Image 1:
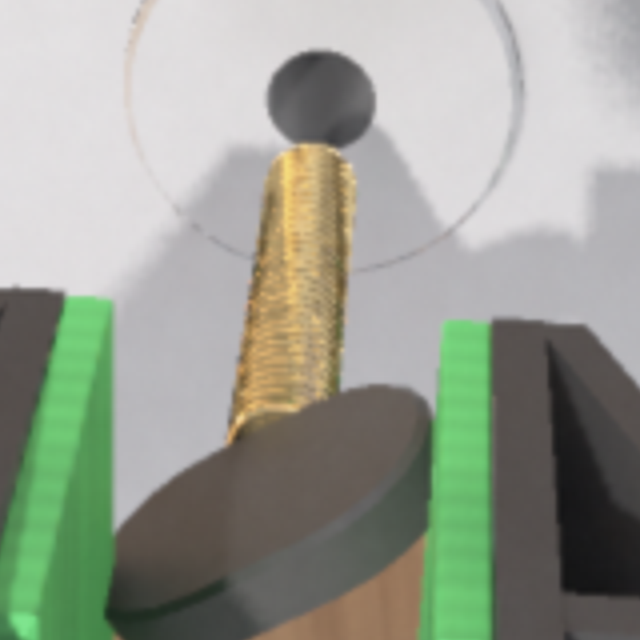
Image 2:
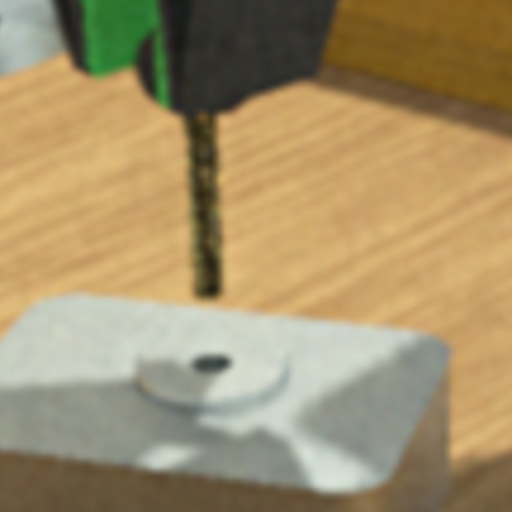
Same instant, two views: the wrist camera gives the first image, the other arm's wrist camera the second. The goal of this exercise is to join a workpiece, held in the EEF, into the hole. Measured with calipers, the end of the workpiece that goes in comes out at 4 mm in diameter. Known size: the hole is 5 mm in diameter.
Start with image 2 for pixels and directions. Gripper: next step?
It's lined up and straight, so slide it straight in.
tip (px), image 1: [311, 184]
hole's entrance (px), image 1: [321, 101]
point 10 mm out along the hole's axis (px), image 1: [309, 199]
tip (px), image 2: [208, 295]
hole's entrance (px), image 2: [212, 363]
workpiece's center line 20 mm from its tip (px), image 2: [200, 125]
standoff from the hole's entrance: 8.6 mm
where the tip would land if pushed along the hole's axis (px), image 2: [212, 363]
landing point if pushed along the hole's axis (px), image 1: [321, 101]
